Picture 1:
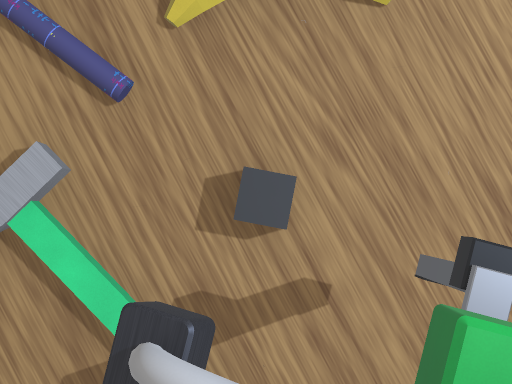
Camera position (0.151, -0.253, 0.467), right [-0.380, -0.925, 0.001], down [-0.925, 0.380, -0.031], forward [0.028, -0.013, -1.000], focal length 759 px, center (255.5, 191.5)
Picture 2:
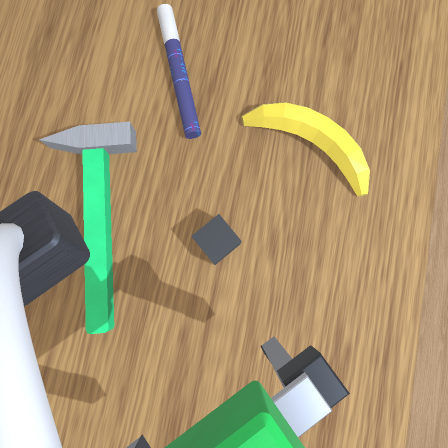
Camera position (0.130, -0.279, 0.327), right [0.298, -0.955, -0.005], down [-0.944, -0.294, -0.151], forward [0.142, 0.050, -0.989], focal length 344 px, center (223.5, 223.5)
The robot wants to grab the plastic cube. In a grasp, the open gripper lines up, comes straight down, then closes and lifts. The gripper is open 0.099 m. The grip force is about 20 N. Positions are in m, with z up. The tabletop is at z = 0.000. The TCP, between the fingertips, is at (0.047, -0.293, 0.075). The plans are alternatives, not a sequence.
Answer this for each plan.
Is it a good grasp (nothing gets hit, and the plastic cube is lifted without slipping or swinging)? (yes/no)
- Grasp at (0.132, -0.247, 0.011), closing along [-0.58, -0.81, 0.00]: no
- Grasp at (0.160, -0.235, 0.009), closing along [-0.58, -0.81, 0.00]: no
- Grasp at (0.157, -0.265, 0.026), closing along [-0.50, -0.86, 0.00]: yes
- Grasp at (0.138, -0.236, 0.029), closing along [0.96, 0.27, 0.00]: no
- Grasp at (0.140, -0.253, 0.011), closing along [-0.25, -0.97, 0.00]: no
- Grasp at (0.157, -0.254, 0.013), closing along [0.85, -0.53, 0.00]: yes
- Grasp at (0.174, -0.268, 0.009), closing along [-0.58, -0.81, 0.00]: yes
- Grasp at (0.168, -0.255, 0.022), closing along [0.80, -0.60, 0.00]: yes
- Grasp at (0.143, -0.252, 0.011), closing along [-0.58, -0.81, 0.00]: yes
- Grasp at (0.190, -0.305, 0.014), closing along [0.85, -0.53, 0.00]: no
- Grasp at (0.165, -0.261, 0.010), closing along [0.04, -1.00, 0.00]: yes
